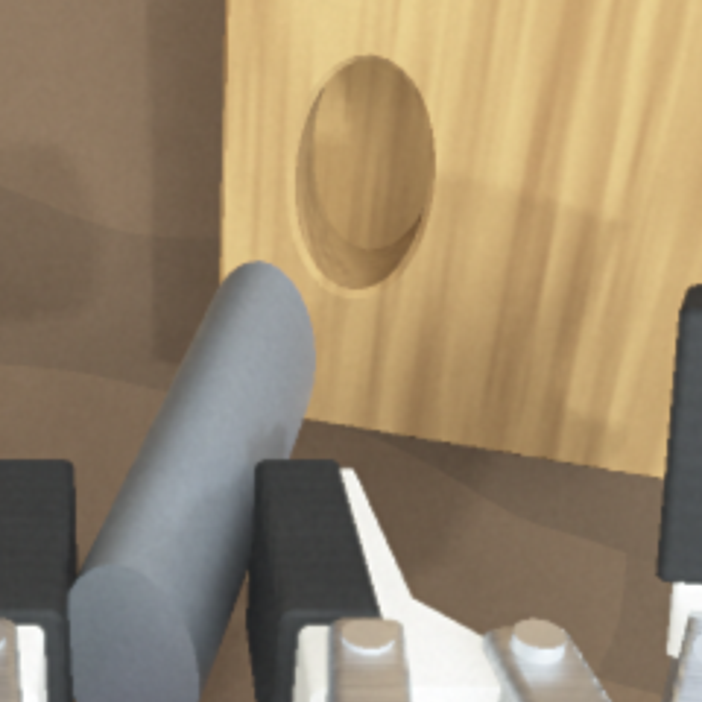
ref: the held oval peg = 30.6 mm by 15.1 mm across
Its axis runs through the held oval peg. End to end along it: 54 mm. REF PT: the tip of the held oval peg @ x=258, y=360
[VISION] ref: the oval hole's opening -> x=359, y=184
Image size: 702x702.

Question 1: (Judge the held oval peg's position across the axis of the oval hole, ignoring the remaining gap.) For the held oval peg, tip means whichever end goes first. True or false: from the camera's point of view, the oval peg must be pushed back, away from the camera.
False

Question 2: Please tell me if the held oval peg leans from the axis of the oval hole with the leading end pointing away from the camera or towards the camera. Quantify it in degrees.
Towards, 3.6°

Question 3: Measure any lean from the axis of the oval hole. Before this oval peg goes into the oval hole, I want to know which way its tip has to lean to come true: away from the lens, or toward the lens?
Away from the lens

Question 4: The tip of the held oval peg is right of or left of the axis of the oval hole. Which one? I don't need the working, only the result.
Left

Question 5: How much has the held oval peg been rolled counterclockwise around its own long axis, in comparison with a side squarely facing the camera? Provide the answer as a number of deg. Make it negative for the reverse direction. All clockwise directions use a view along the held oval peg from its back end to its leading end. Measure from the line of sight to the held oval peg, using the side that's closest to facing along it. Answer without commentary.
17.1

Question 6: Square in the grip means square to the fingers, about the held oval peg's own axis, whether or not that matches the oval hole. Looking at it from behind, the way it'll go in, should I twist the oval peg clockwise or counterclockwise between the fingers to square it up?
clockwise

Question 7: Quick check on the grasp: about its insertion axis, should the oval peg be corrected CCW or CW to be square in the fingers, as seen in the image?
CW
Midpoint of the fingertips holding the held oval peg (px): x=163, y=547
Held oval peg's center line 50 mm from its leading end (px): x=141, y=637
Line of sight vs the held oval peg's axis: 39.0°
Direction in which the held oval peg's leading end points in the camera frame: [0.31, -0.68, 0.67]
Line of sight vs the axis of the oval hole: 27.1°
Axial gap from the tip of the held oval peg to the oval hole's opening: 26 mm
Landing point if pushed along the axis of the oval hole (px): x=302, y=265
